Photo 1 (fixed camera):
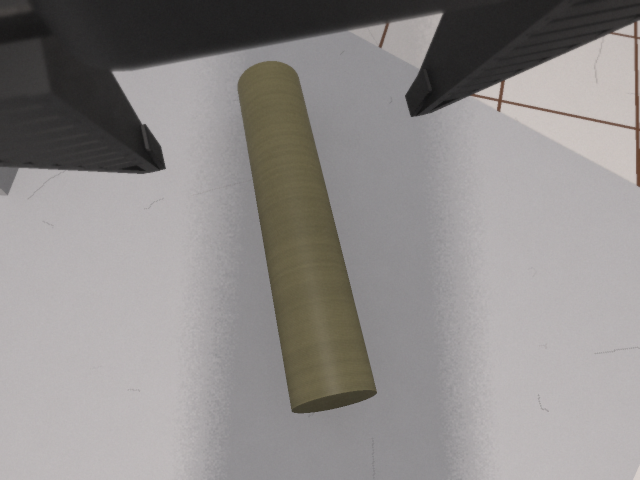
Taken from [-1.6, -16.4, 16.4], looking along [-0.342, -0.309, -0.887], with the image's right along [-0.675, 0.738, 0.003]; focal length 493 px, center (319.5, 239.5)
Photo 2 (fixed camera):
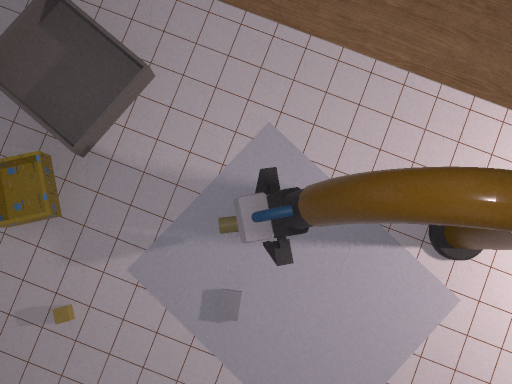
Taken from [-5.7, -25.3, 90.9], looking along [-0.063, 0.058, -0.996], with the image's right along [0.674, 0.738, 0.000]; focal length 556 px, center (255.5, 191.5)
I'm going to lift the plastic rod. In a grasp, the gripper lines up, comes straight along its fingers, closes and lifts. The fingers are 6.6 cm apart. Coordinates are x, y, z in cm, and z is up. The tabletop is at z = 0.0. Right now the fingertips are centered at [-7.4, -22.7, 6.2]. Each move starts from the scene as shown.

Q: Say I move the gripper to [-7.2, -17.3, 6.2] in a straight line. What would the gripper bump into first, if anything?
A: Nothing

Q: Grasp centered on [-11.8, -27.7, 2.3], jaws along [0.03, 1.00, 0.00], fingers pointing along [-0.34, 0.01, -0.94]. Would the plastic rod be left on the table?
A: Yes.

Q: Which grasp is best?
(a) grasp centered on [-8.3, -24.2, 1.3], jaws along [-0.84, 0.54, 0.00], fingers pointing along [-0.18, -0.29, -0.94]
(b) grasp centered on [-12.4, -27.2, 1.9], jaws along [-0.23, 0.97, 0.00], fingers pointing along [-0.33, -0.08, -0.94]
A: (a)
